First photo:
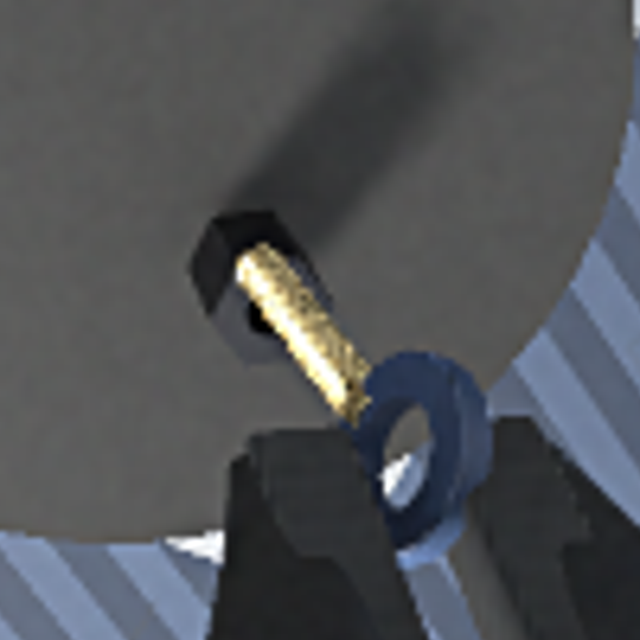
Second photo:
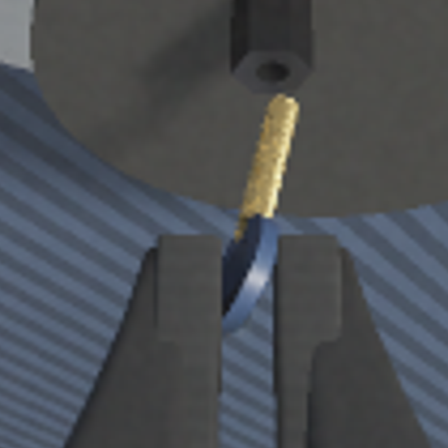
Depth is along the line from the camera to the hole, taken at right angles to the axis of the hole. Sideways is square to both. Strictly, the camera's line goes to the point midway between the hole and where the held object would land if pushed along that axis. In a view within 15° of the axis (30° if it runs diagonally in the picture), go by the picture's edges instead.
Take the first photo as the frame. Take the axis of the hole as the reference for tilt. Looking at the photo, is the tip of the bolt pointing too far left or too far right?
It's pointing too far left.
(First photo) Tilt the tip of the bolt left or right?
Right
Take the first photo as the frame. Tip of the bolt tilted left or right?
Left
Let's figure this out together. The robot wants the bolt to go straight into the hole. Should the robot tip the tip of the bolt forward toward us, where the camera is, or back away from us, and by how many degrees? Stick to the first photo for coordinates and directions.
Back away from us, 13 degrees.
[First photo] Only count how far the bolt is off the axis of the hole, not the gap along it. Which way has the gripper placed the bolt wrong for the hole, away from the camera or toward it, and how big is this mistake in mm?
Toward the camera, 5 mm.
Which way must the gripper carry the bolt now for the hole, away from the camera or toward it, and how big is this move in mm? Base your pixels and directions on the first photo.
Away from the camera, 5 mm.
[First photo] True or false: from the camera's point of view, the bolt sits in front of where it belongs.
True
